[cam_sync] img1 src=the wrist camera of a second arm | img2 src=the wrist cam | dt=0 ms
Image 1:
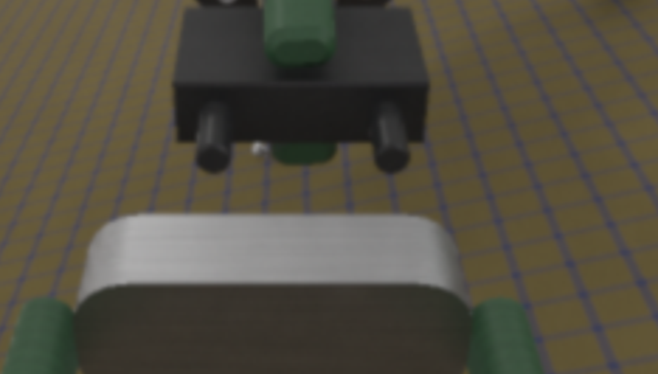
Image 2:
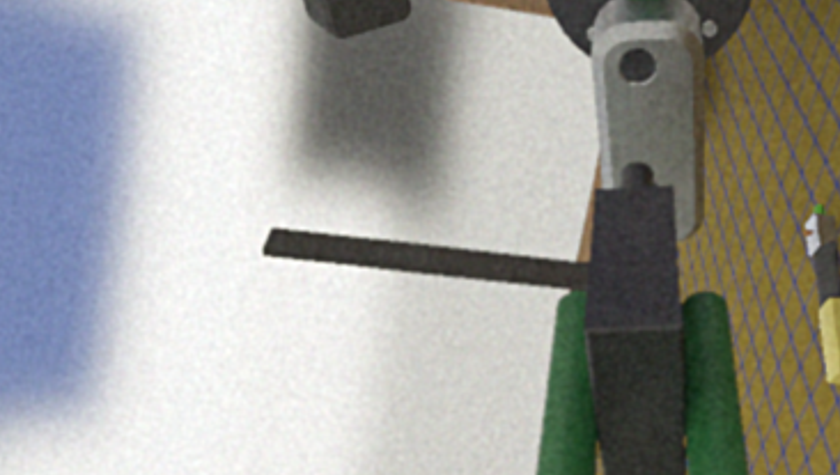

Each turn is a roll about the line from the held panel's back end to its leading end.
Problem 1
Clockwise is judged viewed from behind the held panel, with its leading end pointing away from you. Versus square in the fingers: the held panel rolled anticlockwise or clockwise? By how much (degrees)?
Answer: 2.9° anticlockwise
